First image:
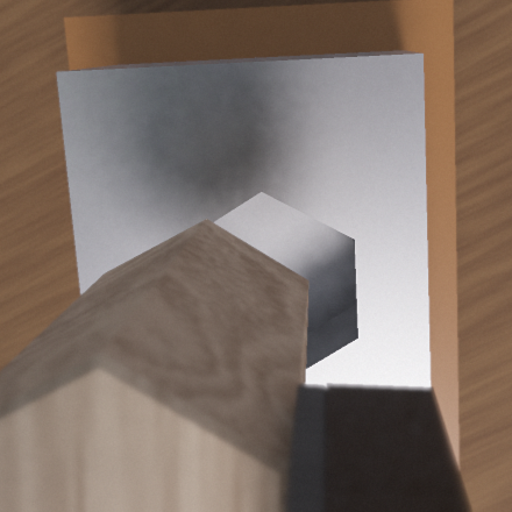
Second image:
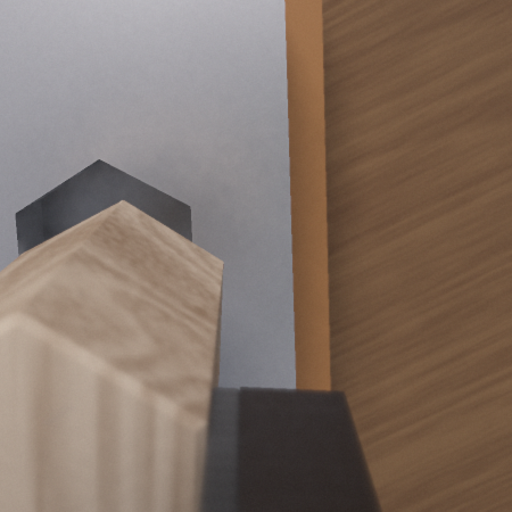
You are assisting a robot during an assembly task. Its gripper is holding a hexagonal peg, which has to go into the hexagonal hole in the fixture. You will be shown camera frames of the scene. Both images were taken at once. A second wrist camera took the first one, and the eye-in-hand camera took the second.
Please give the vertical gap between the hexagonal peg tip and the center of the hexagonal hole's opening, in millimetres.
23 mm
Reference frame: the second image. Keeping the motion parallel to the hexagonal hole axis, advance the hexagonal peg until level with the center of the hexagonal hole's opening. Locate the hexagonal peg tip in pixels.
(143, 272)
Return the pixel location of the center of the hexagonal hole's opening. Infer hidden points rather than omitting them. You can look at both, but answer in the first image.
(267, 292)
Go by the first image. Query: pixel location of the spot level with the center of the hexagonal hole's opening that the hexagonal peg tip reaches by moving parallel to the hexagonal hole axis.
(229, 280)
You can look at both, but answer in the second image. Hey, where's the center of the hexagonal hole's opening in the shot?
(105, 259)
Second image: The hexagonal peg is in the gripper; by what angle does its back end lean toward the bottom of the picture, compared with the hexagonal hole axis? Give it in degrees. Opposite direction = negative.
1
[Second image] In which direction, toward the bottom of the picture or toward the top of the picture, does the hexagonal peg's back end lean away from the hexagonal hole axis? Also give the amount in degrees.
Down, 1°
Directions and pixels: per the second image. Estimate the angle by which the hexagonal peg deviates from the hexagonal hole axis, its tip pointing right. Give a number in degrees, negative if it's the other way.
0
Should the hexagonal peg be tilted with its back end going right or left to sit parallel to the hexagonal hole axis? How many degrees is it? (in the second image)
0°
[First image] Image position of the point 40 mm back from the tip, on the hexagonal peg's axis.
(130, 499)
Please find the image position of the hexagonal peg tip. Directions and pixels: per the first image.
(206, 331)
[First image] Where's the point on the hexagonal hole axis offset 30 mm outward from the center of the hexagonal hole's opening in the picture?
(246, 370)
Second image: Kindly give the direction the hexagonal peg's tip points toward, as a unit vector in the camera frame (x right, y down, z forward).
[0.03, -0.19, 0.98]
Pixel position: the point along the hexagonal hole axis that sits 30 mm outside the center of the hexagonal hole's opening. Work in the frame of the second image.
(64, 312)
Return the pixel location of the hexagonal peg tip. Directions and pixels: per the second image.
(122, 312)
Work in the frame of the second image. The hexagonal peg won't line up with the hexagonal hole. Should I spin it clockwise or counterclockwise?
Spin it 5° counterclockwise.
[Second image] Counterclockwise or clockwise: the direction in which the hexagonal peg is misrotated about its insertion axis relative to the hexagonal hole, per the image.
clockwise
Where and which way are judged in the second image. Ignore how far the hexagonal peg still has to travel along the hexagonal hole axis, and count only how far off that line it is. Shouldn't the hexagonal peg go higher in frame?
Yes
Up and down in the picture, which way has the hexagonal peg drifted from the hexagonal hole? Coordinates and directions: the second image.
Down
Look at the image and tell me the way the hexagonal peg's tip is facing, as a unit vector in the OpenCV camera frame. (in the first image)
[0.03, -0.19, 0.98]
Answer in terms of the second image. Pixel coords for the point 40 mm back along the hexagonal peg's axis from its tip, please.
(47, 462)
